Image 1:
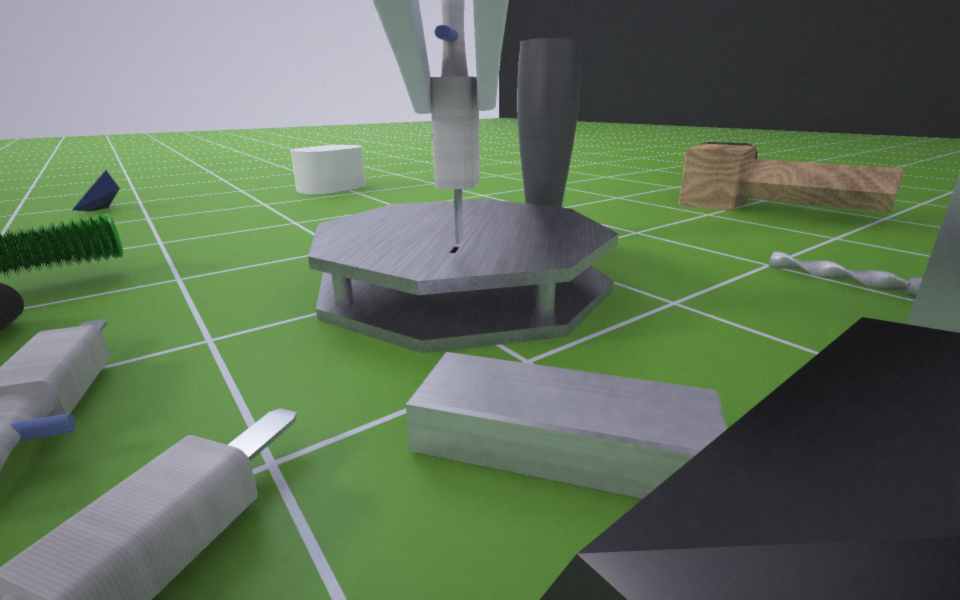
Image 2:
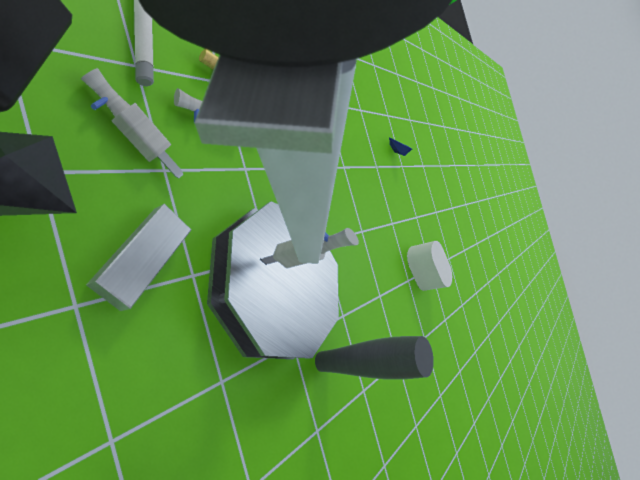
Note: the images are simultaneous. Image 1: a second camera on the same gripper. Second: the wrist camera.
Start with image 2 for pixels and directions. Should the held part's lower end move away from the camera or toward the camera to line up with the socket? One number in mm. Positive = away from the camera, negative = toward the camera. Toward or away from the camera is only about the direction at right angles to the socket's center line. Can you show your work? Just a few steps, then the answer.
Image 2: tip at (263, 261), socket at (263, 261)
Image 1: tip at (459, 242), socket at (454, 249)
Let g be the gap along the axis, d the offset away from image 2's camera, and s the offset downward in image 2
s ≈ 0.0 mm
In image 2 it looks 0.1 mm out along the axis: 0.69 g + 0.72 d = 0.1
In image 1 it looks 2.0 mm out along the axis: 0.96 g + 0.24 d + 0.16 s = 2.0
Solving: g = 2.7 mm, d = -2.4 mm
Final answer: 2.4

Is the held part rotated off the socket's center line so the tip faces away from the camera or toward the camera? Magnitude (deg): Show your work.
If it were straight, the held part would be seen about 44° from end-on
It's seen about 44° from end-on
Its tail end leans 44 - 44 = 0°
Final answer: 0°

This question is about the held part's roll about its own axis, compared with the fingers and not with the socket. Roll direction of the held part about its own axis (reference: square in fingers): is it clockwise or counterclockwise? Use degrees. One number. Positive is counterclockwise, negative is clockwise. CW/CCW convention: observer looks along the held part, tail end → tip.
-10
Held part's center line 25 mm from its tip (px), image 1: (456, 141)
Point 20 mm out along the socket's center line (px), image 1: (452, 173)
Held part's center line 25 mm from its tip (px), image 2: (296, 252)
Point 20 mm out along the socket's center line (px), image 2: (289, 254)
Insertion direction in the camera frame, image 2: [-0.76, 0.22, 0.61]
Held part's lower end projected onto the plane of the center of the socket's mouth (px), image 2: (260, 262)
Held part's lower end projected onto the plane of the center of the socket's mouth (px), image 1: (459, 251)
